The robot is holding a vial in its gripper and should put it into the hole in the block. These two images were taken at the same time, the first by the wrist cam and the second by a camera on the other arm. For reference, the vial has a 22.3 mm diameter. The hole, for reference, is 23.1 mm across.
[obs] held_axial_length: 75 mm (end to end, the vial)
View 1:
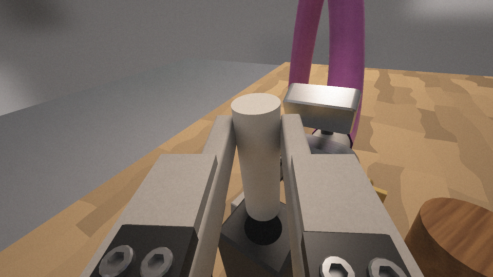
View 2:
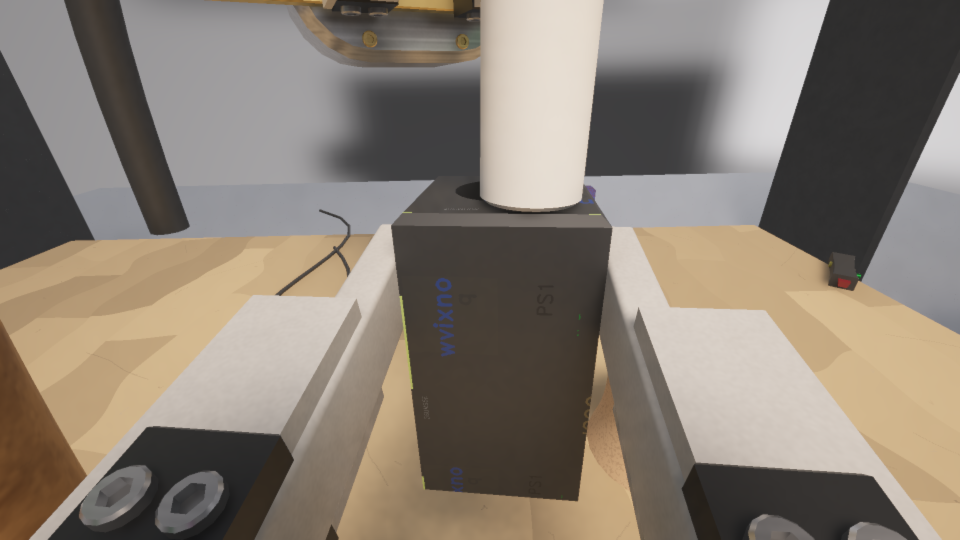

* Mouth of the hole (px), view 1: [263, 226]
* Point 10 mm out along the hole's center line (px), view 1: [262, 216]
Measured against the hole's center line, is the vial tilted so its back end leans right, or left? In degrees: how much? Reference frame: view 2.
1° right
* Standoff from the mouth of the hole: 0.4 mm
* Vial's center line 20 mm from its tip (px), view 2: [535, 102]
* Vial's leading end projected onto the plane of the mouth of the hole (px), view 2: [529, 201]
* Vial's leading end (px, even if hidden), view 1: [262, 206]
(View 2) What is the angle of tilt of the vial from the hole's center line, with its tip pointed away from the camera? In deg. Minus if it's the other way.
-1
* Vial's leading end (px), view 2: [529, 199]
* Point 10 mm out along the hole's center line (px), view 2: [500, 148]
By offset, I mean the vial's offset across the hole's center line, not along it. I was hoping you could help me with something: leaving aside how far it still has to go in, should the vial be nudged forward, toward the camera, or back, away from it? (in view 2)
back
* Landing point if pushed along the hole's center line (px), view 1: [262, 207]
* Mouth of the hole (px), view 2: [500, 189]
